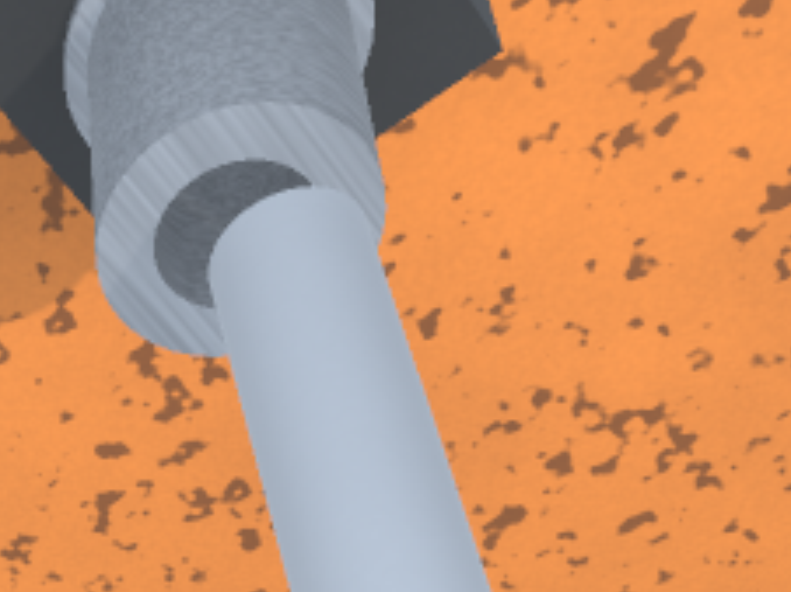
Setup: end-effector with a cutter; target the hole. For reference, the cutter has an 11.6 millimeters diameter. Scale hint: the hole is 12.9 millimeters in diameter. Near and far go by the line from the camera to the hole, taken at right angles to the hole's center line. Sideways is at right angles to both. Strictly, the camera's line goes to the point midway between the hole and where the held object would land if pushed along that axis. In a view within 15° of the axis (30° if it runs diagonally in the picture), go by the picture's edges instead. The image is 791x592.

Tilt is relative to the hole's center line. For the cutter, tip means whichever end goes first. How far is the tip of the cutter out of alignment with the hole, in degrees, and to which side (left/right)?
5 degrees, left

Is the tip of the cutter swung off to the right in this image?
No.

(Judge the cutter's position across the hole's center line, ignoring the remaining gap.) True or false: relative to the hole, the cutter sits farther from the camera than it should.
False

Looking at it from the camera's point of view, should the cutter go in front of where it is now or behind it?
behind

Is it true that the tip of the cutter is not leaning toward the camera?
No

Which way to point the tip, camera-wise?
Away from the camera.

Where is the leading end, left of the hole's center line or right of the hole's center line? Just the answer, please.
Right

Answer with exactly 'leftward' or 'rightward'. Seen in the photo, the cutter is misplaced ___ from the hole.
rightward
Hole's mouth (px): [237, 236]
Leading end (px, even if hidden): [284, 245]
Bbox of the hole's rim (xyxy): [153, 160, 323, 308]
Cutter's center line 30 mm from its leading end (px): [370, 532]
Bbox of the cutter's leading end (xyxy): [221, 190, 348, 296]
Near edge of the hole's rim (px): [227, 163]
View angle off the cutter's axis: 41 degrees
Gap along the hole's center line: 7.0 mm
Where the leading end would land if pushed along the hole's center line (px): [277, 193]
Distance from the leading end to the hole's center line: 4.3 mm
